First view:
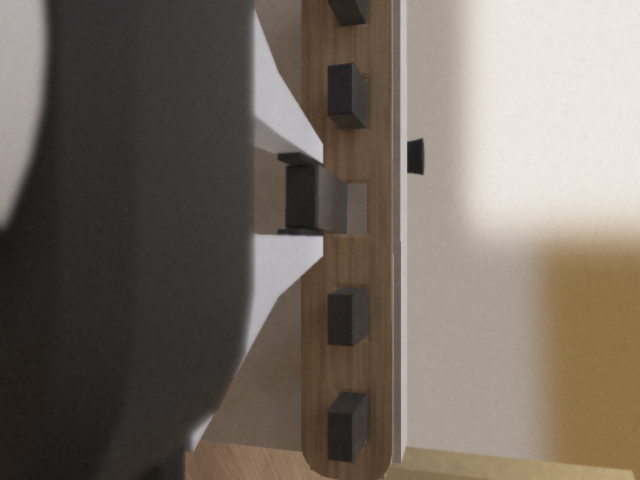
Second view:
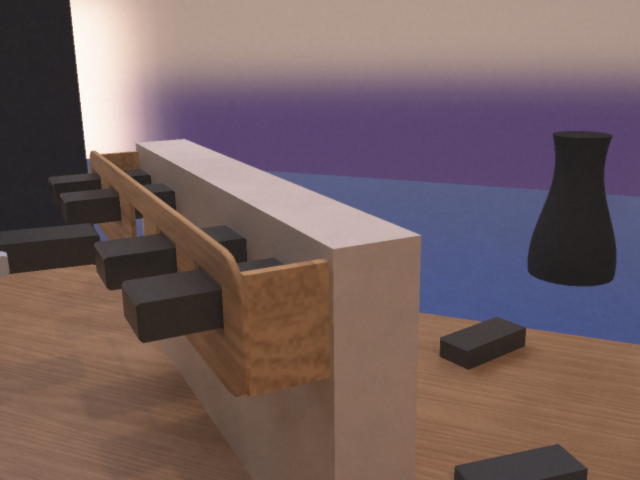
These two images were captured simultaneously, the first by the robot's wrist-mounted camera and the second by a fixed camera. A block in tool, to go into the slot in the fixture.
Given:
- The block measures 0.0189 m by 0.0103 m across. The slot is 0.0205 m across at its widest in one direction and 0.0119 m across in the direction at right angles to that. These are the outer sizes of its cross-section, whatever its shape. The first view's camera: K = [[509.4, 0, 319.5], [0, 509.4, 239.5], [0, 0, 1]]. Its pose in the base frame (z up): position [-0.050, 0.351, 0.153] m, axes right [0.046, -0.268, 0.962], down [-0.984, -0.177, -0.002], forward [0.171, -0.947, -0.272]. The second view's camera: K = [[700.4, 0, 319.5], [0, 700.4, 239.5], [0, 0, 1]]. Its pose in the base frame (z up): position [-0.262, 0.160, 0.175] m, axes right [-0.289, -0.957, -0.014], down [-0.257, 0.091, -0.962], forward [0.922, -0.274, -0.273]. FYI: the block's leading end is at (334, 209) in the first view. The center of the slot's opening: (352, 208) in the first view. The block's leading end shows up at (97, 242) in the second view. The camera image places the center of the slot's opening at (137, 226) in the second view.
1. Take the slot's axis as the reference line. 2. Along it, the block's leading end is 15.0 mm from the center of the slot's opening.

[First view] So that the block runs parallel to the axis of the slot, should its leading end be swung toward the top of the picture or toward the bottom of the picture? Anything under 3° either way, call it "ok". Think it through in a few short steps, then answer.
Leading end at (334, 209)
30 mm back along its center line: (313, 201)
If it were straight, that would be at (311, 203)
The difference has a component of 2.0 px toward the top of the picture
At about 3.08 px/mm, that's 2.0 / 3.08 = 0.6 mm
Its rear end leans asin(0.6 / 30) = 1° that way, so its leading end points toward the bottom of the picture
So: ok
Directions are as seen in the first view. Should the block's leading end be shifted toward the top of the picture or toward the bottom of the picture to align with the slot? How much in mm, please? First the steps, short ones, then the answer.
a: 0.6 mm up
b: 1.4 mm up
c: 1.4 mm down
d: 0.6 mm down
Leading end at (334, 209), slot at (352, 208)
Gap along the axis ≈ 15.0 mm
Pushed straight in, it lands at (343, 211)
Its miss has a component of 3.5 px toward the bottom of the picture
Scale that way ≈ 2.44 px/mm
Offset = 3.5 / 2.44 = 1.4 mm
So: b
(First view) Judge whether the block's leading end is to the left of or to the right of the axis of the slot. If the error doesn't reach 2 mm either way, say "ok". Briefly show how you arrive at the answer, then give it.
Leading end at (334, 209), slot at (352, 208)
Gap along the axis ≈ 15.0 mm
Pushed straight in, it lands at (343, 211)
Its miss has a component of 8.9 px left
Scale that way ≈ 2.39 px/mm
Offset = 8.9 / 2.39 = 3.7 mm
So: left
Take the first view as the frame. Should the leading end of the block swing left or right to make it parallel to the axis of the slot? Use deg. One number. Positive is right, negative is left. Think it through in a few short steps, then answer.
Leading end at (334, 209)
30 mm back along its center line: (313, 201)
If it were straight, that would be at (311, 203)
The difference has a component of 2.1 px right
At about 2.95 px/mm, that's 2.1 / 2.95 = 0.7 mm
Its rear end leans asin(0.7 / 30) = 1° that way, so its leading end points left
So: +1
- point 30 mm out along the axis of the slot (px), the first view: (334, 202)
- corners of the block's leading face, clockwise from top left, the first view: (323, 187), (345, 186), (345, 232), (323, 232)
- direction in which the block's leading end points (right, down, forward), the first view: [0.25, 0.03, 0.97]
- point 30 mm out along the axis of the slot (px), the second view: (51, 237)
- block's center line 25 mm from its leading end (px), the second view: (22, 250)
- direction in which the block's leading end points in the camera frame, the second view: [0.90, -0.11, 0.41]
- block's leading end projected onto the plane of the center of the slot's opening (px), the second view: (138, 237)
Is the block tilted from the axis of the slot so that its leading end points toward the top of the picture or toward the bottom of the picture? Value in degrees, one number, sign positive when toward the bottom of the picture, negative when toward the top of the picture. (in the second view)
+2
